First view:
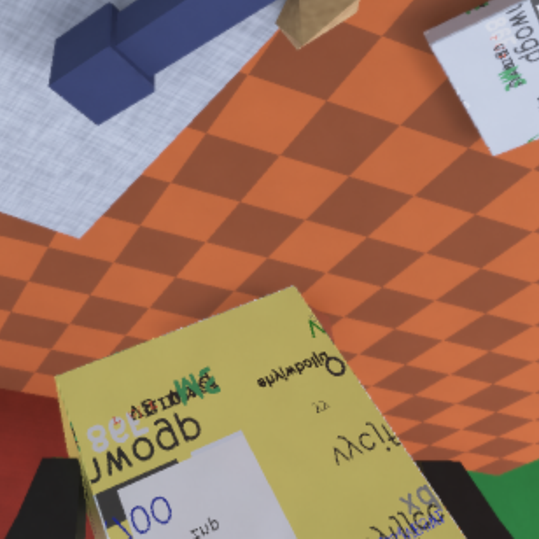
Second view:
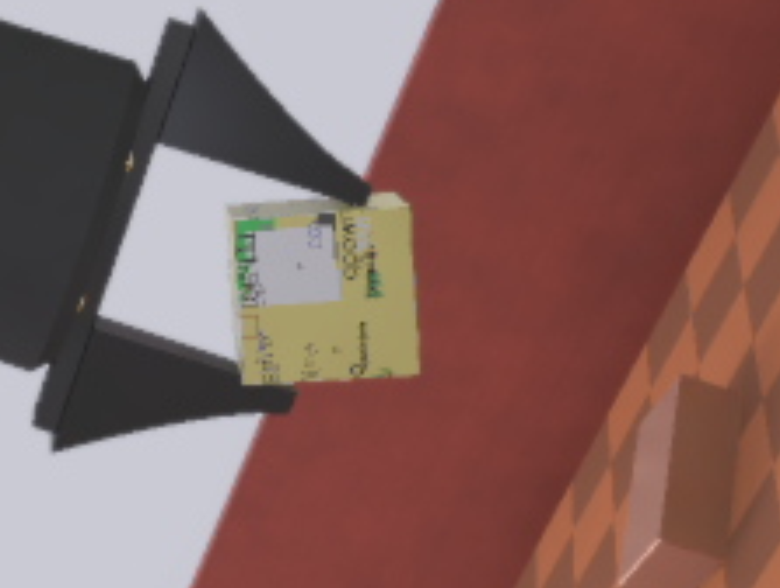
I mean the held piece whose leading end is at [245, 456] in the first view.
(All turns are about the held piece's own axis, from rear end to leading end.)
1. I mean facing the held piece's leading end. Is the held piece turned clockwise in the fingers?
No
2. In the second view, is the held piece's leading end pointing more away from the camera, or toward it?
Toward
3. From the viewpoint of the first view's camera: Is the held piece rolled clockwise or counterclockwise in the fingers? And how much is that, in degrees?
Counterclockwise, 23°
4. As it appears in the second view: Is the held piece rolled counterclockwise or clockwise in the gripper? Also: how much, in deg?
Counterclockwise, 23°
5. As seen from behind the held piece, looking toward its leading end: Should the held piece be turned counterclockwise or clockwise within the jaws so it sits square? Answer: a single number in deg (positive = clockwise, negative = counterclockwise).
-23
